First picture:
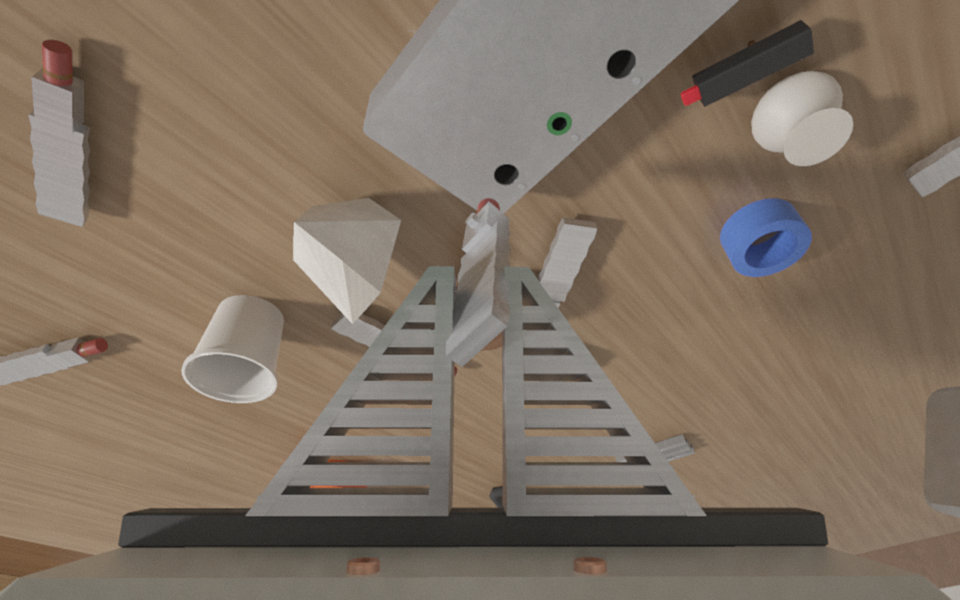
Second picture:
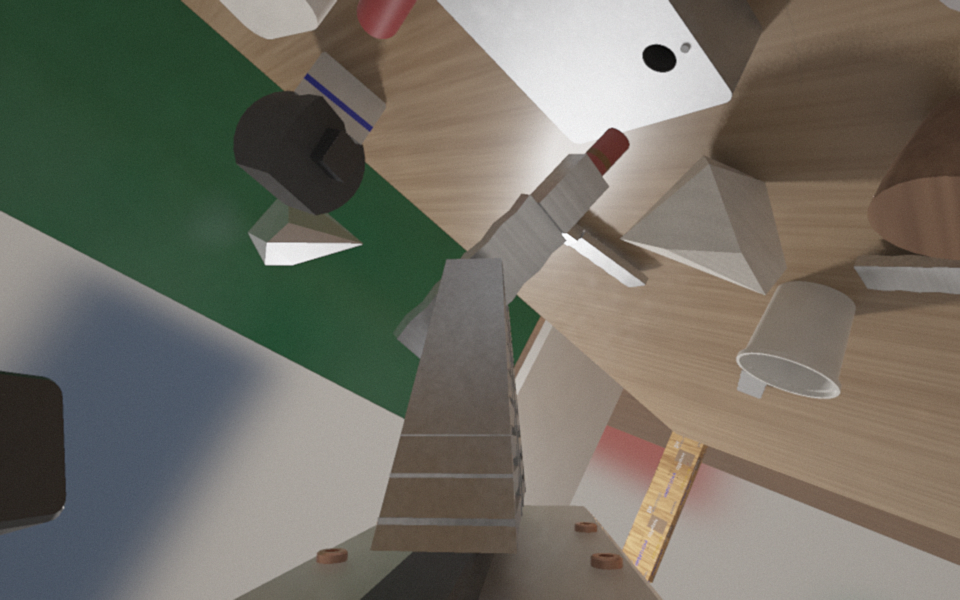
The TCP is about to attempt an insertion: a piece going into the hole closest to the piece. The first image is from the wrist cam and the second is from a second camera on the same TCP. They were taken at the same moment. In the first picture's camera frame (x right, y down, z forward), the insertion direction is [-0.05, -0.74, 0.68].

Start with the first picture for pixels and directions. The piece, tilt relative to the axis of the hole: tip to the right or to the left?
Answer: right
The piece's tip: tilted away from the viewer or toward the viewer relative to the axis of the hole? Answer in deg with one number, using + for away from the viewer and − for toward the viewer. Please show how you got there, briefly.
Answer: If it were straight, the piece would be seen about 37° from end-on
It's seen about 22° from end-on
Its rear end leans 37 - 22 = 15° toward the viewer, so its tip points away from the viewer
Answer: +15
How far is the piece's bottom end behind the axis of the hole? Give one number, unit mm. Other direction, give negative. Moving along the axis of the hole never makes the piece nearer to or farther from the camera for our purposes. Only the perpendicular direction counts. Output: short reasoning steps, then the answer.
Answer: The first picture: tip at (488, 208), hole at (506, 174)
The second picture: tip at (618, 137), hole at (659, 58)
Let g be the gap along the axis, d the offset away from the first picture's camera, and s the offset to the right in the first picture
s ≈ -6.2 mm
In the first picture it looks 8.6 mm out along the axis: 0.56 g + 0.83 d + 0.03 s = 8.6
In the second picture it looks 17.2 mm out along the axis: 0.74 g - 0.16 d - 0.65 s = 17.2
Solving: g = 17.5 mm, d = -1.2 mm
Answer: -1.2
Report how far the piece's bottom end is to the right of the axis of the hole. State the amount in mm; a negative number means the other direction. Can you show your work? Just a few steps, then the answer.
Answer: Tip at (488, 208), hole at (506, 174)
Gap along the axis ≈ 17.5 mm
Pushed straight in, it lands at (486, 173)
Its miss has a component of 20.1 px to the left
Scale that way ≈ 3.22 px/mm
Offset = 20.1 / 3.22 = 6.2 mm
Answer: -6.2
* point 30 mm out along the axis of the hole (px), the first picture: (514, 237)
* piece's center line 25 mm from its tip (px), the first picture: (485, 246)
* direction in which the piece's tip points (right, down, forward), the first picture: [0.04, -0.53, 0.85]
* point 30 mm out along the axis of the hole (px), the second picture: (601, 168)
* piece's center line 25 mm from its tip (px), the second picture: (543, 219)
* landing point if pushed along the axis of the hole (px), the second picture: (650, 78)
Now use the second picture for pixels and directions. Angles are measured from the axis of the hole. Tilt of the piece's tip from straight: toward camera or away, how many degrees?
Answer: Toward, 7°
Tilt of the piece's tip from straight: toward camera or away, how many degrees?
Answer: Toward, 7°
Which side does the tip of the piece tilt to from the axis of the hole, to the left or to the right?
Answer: right
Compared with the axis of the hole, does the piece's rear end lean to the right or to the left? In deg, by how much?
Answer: 15 deg left
